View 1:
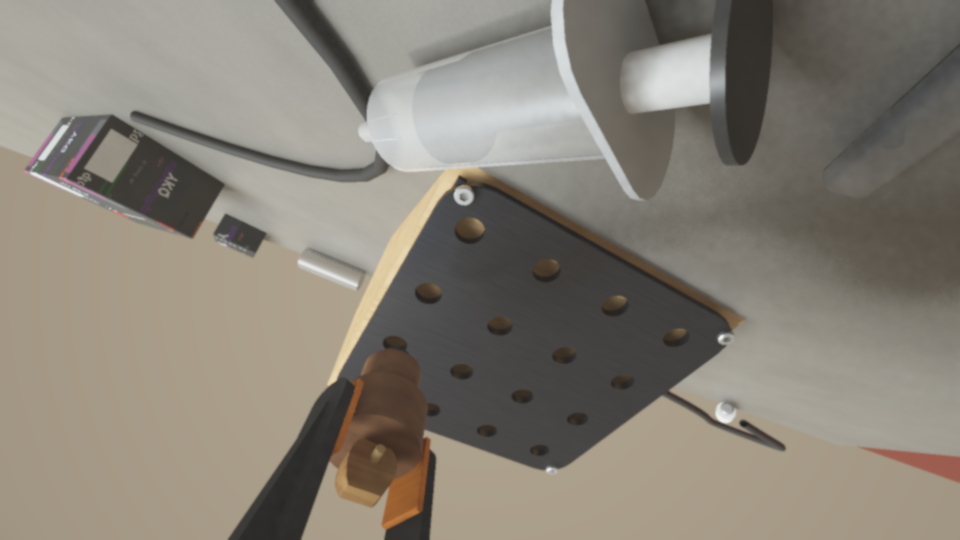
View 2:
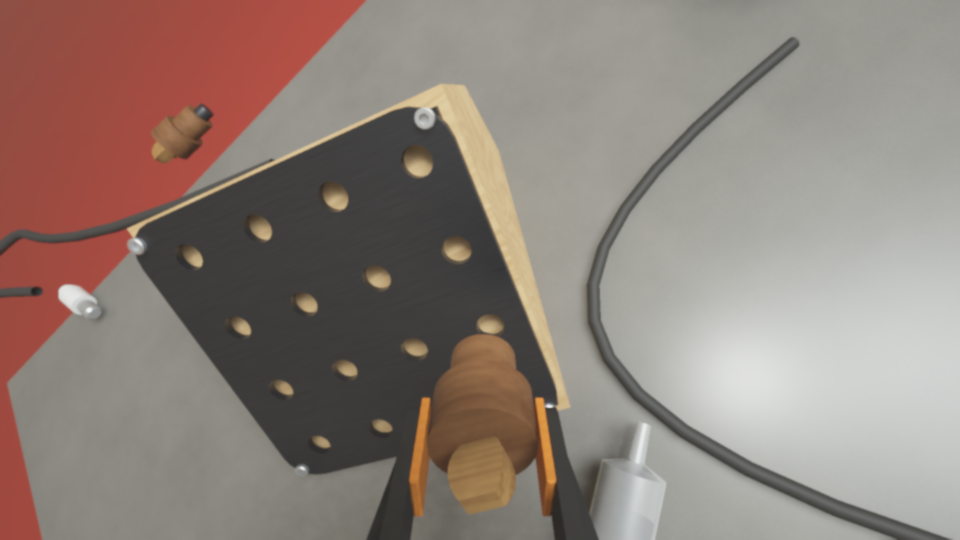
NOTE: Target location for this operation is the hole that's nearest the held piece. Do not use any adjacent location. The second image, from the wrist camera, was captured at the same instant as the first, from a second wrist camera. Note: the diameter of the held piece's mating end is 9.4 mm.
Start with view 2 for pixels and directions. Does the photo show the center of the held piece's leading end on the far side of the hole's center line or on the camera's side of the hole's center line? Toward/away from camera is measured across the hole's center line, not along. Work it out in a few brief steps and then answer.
View 2: leading end at (483, 344), hole at (490, 326)
View 1: leading end at (396, 358), hole at (428, 293)
Let g be the gap along the axis, d the offset away from view 2's camera, and s the offset to the right in view 2
s ≈ -1.2 mm
In view 2 it looks 5.3 mm out along the axis: 0.51 g + 0.86 d + 0.01 s = 5.3
In view 1 it looks 21.5 mm out along the axis: 0.64 g - 0.53 d - 0.57 s = 21.5
Solving: g = 25.2 mm, d = -8.8 mm
Answer: camera's side

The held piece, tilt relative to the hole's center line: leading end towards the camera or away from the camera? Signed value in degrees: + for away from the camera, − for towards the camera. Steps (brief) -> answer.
If it were straight, the held piece would be seen about 33° from end-on
It's seen about 39° from end-on
Its rear end leans 39 - 33 = 6° away from the camera, so its leading end points towards the camera
Answer: -6

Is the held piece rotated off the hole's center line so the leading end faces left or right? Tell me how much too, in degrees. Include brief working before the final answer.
Leading end at (483, 344)
30 mm back along its center line: (482, 431)
If it were straight, that would be at (470, 420)
The difference has a component of 14.1 px right
At about 4.6 px/mm, that's 14.1 / 4.6 = 3.1 mm
Its rear end leans asin(3.1 / 30) = 6° that way, so its leading end points left
Answer: 6° left
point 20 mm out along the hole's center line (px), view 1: (420, 333)
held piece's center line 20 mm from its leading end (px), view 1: (383, 405)
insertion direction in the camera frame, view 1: [0.03, -0.60, 0.80]
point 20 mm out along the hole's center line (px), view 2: (485, 360)
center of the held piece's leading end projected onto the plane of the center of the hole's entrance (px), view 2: (490, 303)
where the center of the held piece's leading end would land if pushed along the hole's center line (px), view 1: (409, 305)
